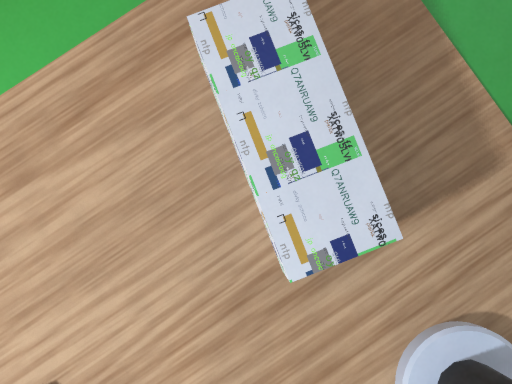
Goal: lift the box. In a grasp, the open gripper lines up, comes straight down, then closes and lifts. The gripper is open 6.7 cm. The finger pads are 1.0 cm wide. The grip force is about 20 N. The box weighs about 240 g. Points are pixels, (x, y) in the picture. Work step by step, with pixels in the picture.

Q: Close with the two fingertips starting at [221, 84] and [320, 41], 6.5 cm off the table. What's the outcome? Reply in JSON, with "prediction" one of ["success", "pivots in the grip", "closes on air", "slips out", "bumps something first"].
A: Way in: a finger hits the box at [223, 84].
Answer: {"prediction": "bumps something first"}
